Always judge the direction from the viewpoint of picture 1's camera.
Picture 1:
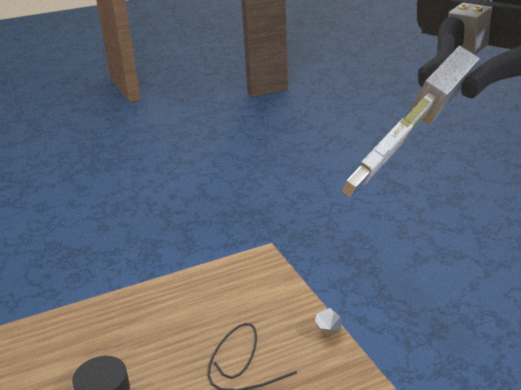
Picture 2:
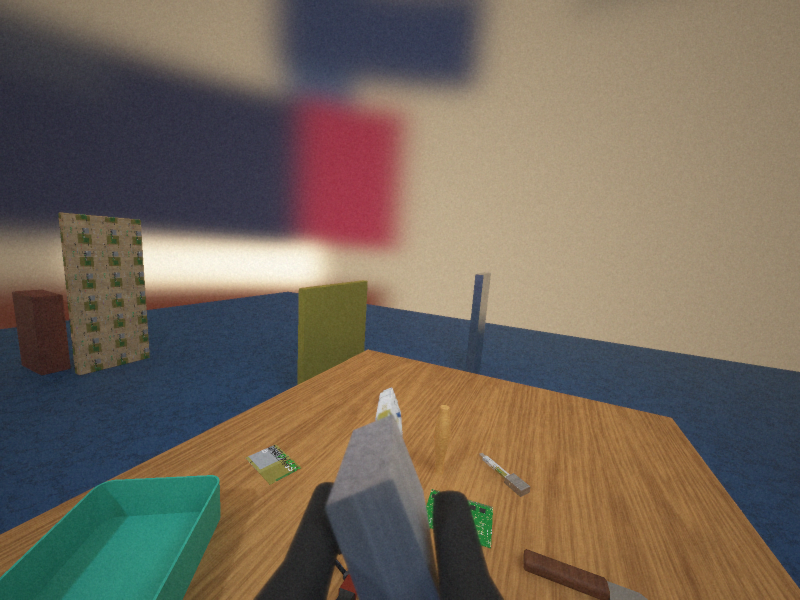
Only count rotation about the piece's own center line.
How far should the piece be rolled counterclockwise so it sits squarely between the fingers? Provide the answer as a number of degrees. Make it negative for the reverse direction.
25
